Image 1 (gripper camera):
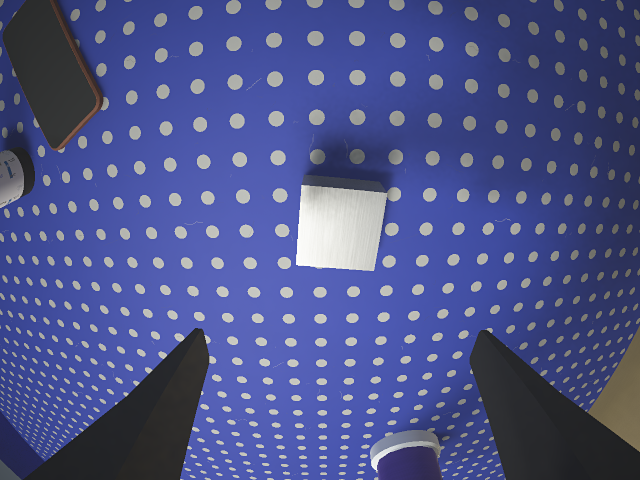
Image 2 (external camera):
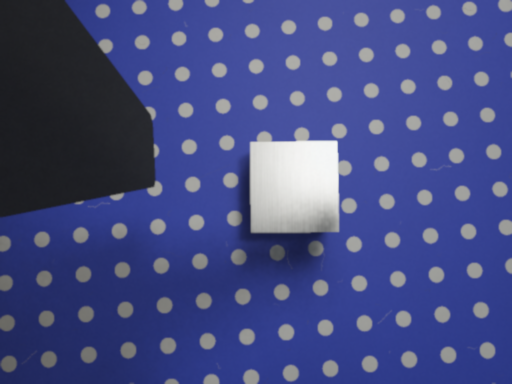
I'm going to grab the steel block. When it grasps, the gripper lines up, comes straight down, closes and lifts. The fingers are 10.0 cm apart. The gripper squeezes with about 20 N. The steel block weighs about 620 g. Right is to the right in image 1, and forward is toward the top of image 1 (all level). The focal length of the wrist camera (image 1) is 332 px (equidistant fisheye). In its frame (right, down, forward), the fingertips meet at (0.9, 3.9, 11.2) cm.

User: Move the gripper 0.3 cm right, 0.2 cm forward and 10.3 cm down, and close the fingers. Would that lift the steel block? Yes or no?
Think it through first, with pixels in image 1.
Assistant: Open fingertips: (260, 230) and (417, 234)
Their height above the table: 3.1 cm
Way in: clear.
Between the pads: nothing. They close 0.3 cm short of it.
Answer: No
